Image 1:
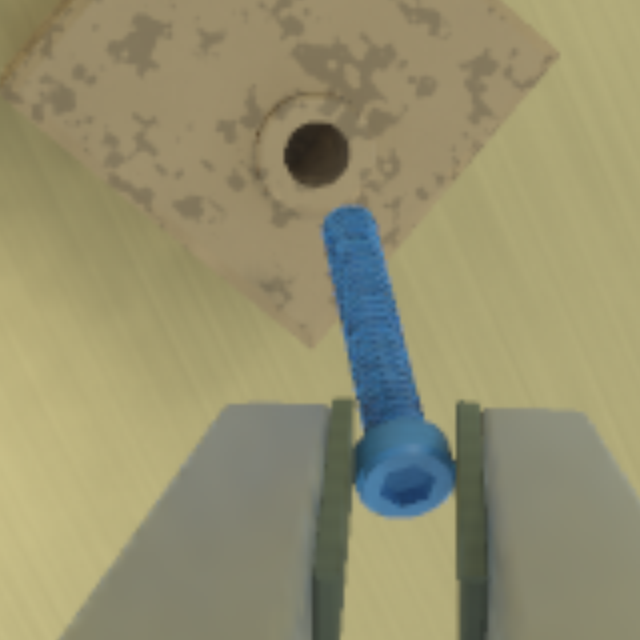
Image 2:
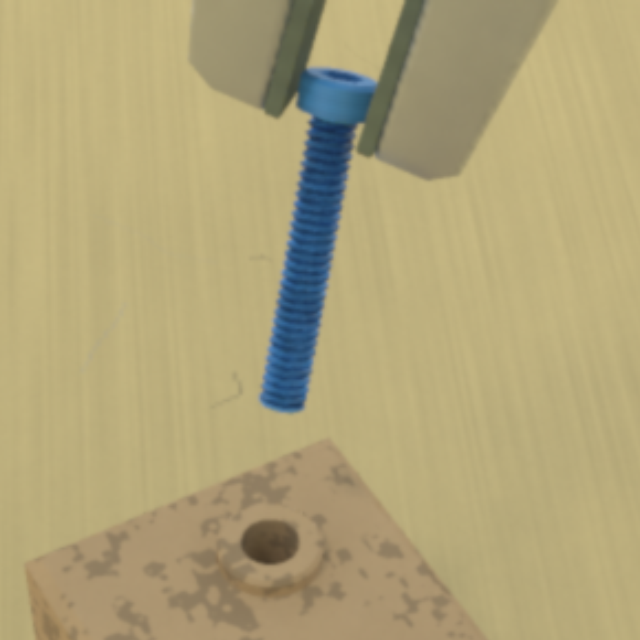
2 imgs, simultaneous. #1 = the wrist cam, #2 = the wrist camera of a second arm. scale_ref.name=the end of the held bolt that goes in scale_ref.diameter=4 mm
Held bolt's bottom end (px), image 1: (348, 225)
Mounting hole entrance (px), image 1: (316, 154)
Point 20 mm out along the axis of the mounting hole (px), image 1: (357, 188)
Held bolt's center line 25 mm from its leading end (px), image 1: (402, 463)
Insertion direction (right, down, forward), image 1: [-0.19, -0.16, 0.97]
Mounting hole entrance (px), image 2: (270, 541)
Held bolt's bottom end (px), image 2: (281, 404)
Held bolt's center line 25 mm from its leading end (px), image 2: (336, 102)
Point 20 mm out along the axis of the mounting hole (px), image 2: (272, 380)
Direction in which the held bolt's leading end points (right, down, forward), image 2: [-0.19, 0.88, 0.43]
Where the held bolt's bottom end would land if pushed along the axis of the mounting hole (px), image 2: (279, 511)
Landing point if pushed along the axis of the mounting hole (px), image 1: (322, 199)
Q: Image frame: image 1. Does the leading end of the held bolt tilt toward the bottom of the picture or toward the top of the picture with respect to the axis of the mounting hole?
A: Up
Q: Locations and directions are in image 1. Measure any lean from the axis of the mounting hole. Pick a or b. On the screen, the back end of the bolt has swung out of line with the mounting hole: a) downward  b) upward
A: a
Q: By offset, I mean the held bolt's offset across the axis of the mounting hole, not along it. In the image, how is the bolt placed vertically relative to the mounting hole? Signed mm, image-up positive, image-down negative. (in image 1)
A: -4 mm
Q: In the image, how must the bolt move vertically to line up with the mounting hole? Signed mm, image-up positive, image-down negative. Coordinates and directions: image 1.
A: +4 mm
